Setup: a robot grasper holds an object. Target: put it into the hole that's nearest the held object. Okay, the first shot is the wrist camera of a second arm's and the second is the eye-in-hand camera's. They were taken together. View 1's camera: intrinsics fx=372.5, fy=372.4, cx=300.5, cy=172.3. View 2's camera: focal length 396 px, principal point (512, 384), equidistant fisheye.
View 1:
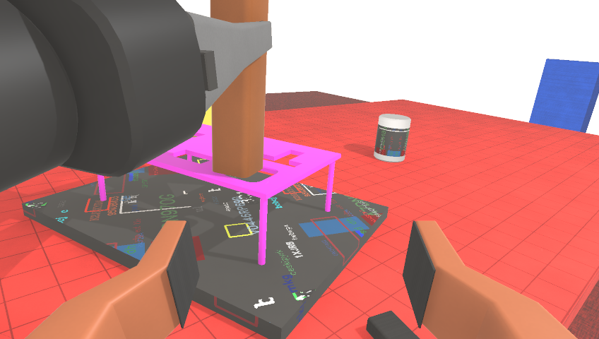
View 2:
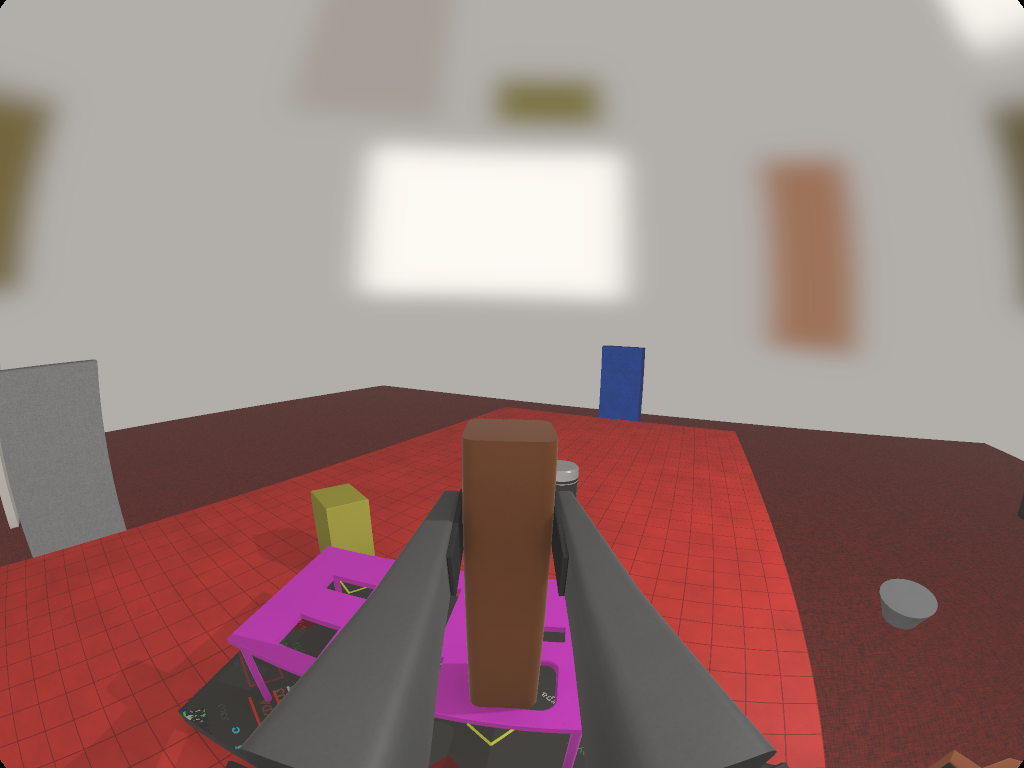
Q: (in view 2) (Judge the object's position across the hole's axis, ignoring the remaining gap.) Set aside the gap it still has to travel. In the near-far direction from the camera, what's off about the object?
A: It's too near the camera.

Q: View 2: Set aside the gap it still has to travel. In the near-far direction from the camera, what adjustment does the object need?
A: Move it farther from the camera.

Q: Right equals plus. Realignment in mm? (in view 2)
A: 8.2 mm

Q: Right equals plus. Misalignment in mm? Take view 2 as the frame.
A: -8.2 mm

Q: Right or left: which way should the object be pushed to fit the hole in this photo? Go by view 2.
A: It should be pushed to the right.

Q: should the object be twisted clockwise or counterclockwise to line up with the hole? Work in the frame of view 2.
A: clockwise
